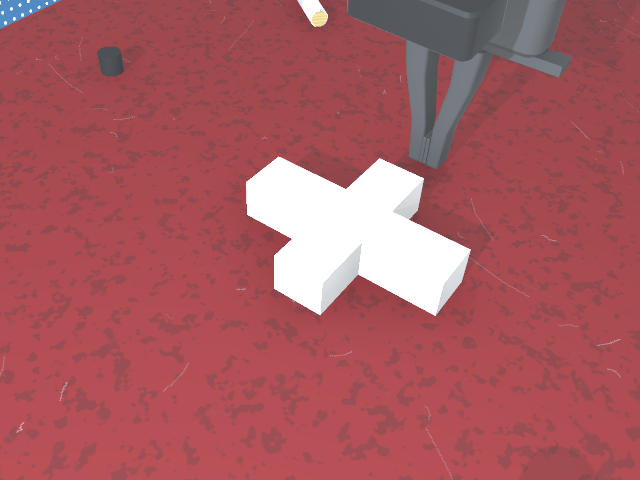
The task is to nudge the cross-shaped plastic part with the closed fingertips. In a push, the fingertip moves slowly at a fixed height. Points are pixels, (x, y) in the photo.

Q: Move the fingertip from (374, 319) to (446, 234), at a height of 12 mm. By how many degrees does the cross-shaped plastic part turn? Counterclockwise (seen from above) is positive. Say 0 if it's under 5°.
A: 41
